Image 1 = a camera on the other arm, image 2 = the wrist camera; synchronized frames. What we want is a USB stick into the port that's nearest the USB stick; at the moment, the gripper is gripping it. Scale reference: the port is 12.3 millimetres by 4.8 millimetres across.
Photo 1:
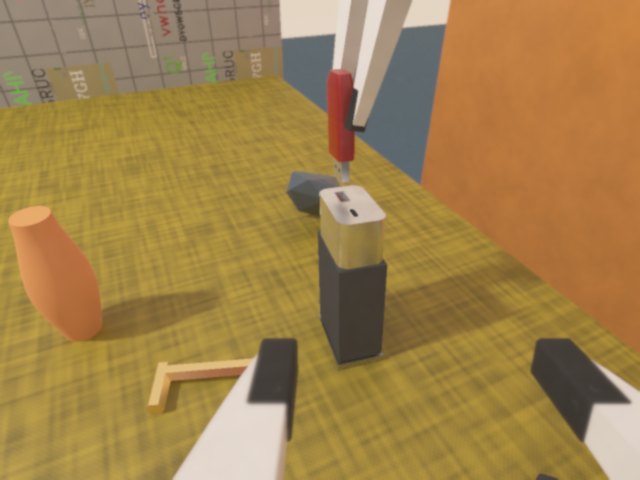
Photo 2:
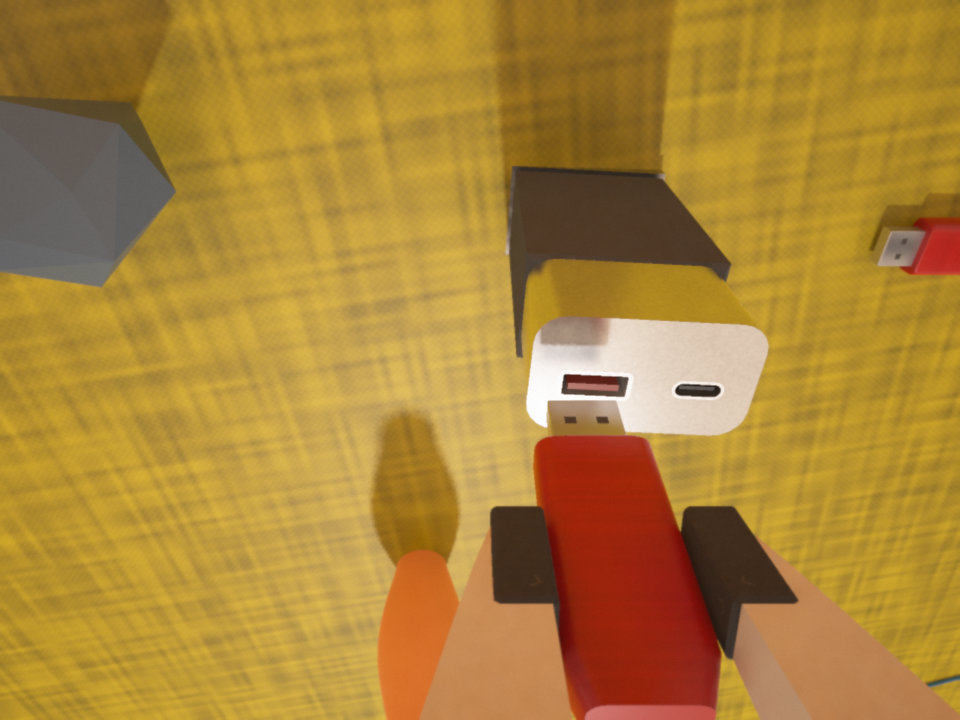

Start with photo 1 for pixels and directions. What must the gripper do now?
Twist the USB stick 3° clockwise, as seen from its back end. Shift the USB stick 3.9 mm nearer to the camera. Then push it straight in.

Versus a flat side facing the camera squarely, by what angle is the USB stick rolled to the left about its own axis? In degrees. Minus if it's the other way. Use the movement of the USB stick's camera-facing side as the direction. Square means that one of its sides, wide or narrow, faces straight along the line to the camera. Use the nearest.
-20
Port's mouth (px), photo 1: (342, 196)
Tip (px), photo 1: (341, 177)
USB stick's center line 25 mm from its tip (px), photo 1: (341, 131)
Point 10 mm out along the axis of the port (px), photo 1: (342, 179)
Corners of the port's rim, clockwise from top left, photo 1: (334, 192), (343, 191), (350, 200), (341, 202)
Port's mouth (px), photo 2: (594, 385)
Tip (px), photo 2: (580, 409)
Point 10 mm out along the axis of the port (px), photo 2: (602, 418)
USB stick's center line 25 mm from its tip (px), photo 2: (604, 518)
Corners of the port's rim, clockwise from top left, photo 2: (563, 373), (629, 376), (625, 397), (560, 394)
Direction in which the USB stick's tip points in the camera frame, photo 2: [0.00, -0.55, 0.84]
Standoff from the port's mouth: 9.0 mm
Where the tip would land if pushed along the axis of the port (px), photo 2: (574, 380)
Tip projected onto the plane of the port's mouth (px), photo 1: (341, 193)
